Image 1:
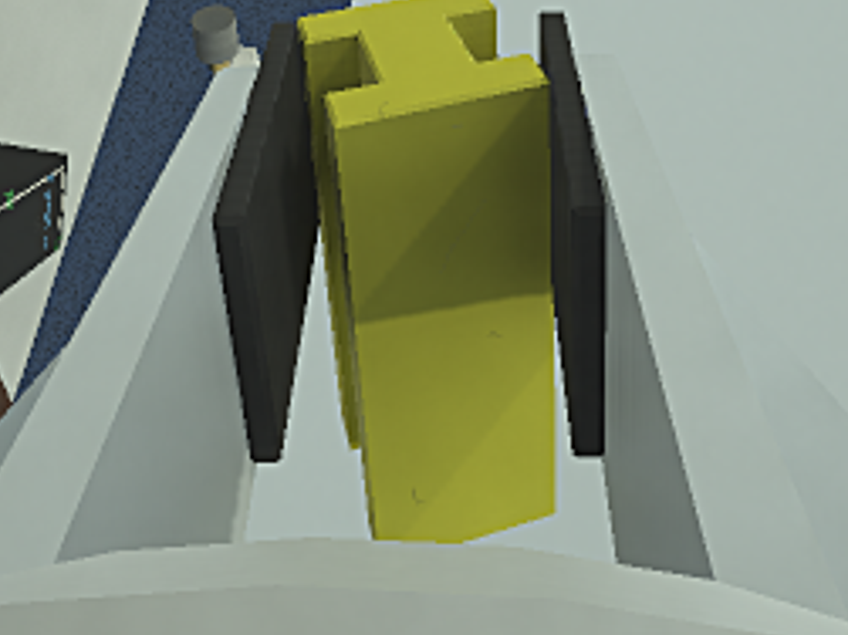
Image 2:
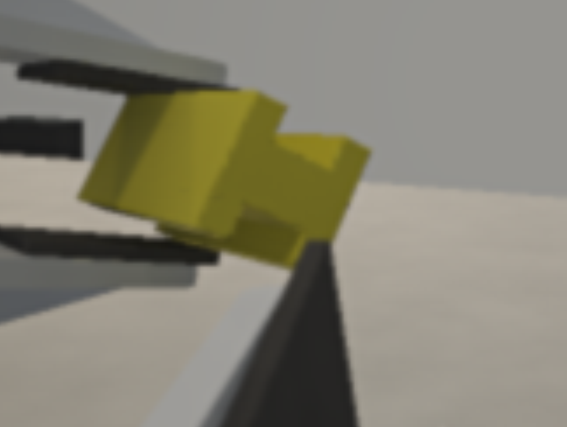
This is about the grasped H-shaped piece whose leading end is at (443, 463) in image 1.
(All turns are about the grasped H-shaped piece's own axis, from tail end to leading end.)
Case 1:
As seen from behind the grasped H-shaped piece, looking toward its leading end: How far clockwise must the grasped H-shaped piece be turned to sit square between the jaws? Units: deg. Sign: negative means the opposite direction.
17.2
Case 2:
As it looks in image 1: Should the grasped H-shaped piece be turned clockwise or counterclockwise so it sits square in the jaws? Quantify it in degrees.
17.2° clockwise
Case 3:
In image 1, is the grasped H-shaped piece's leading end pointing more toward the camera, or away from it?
Away
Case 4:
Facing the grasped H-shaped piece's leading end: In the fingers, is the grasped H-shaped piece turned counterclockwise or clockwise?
Clockwise
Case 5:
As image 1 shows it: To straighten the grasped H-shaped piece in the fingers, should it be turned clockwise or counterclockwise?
Clockwise
